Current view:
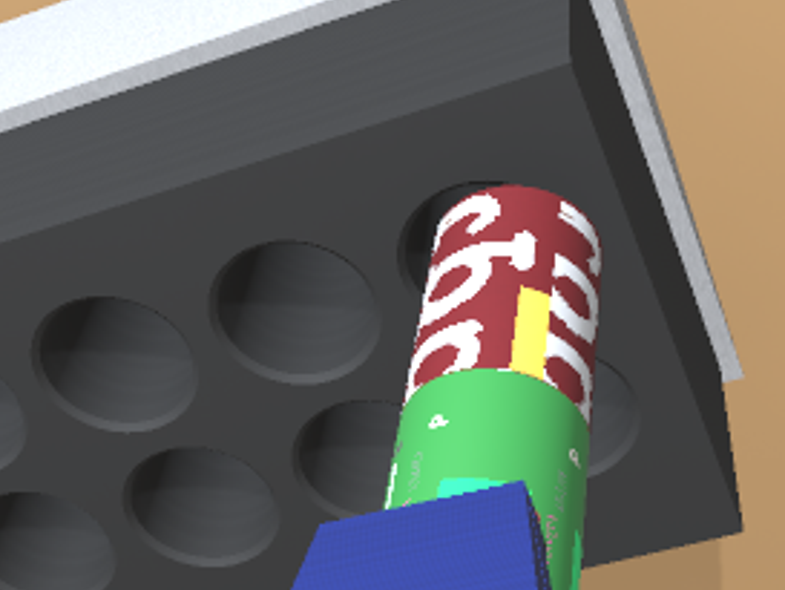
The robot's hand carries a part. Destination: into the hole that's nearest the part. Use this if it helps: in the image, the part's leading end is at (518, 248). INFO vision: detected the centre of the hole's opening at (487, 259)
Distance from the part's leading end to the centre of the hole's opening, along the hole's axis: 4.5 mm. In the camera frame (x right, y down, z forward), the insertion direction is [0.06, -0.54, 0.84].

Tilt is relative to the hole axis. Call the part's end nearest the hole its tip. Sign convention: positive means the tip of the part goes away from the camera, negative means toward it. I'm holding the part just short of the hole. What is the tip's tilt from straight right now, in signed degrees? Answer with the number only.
-9
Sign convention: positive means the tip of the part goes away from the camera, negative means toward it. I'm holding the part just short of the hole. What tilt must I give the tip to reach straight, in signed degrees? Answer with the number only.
9
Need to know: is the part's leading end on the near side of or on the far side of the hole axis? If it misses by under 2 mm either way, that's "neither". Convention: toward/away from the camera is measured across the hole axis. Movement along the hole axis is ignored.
Near side
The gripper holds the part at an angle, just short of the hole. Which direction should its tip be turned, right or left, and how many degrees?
Left, 3 degrees
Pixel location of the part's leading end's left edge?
(435, 240)
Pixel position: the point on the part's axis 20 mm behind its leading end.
(501, 381)
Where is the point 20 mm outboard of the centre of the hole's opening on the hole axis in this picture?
(479, 365)
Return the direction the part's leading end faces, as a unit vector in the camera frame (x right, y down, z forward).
[0.12, -0.67, 0.73]
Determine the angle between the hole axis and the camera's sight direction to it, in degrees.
33
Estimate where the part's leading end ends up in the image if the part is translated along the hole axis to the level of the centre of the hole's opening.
(519, 227)
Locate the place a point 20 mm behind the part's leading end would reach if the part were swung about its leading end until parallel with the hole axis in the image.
(513, 357)
